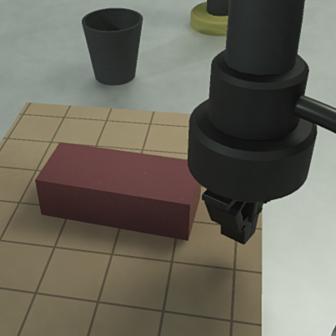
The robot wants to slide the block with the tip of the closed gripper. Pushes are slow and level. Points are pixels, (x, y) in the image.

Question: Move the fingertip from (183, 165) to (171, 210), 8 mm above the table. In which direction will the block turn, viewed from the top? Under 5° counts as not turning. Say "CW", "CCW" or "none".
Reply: CW
